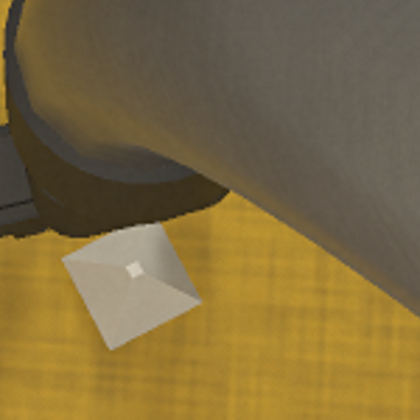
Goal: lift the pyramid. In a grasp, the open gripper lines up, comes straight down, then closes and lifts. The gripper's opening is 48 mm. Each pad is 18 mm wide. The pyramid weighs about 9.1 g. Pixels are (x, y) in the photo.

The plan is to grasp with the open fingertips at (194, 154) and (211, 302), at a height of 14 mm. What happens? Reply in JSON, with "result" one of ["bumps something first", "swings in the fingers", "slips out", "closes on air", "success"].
{"result": "closes on air"}
